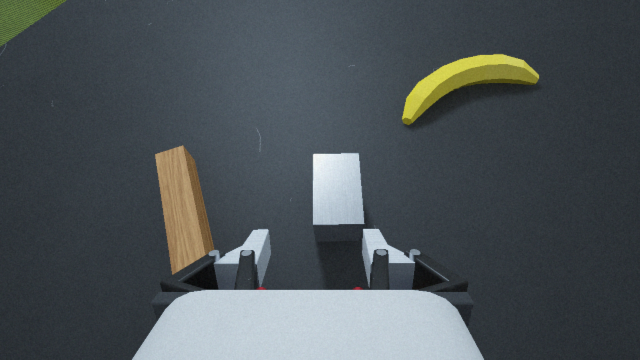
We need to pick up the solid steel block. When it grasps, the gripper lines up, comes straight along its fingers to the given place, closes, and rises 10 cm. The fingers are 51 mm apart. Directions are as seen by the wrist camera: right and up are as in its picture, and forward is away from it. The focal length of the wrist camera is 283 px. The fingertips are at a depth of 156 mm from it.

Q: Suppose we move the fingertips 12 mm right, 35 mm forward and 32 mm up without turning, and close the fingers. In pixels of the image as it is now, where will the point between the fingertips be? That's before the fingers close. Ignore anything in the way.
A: (334, 183)

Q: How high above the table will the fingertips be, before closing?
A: 36 mm

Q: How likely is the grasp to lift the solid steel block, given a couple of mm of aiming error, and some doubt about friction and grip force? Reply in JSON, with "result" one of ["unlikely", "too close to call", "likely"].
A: {"result": "likely"}

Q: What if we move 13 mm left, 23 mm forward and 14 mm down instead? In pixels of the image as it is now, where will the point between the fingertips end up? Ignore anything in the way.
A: (295, 256)

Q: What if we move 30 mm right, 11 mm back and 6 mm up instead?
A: (374, 234)
